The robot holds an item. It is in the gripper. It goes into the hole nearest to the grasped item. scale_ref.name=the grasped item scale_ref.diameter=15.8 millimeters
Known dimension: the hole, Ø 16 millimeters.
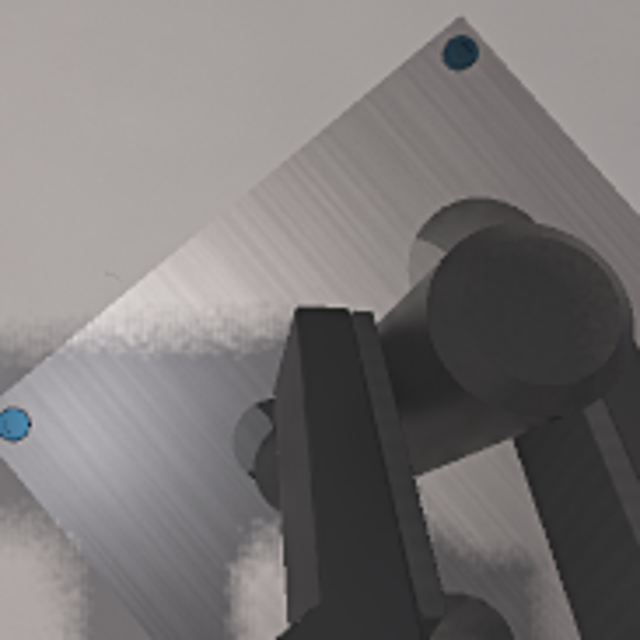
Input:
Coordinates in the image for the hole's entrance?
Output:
(275,442)
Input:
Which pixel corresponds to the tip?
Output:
(299,472)
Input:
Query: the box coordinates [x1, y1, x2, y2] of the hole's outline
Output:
[232, 398, 319, 485]
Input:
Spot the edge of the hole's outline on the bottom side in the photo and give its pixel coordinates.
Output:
(276,485)
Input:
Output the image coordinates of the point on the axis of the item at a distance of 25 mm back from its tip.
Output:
(336,447)
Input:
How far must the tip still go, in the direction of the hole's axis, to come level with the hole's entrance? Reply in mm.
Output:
Hard to tell from nearly end-on: probably 15 to 34 mm. A look from the side would settle it.
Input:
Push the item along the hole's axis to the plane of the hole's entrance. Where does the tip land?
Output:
(275,466)
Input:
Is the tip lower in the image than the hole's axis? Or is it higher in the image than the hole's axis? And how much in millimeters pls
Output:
4.4 mm lower
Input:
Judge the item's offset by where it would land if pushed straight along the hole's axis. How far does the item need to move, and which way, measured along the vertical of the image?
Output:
4.4 mm toward the top
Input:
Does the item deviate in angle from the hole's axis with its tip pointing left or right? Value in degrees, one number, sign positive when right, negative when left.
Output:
+1
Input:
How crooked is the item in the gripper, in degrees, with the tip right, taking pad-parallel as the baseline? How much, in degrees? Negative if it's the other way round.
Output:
+1
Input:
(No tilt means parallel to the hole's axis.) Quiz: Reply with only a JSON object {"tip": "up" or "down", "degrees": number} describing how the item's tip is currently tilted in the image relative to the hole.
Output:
{"tip": "down", "degrees": 11}
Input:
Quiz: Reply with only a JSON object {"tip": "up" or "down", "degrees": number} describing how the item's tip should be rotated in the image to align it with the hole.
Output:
{"tip": "up", "degrees": 11}
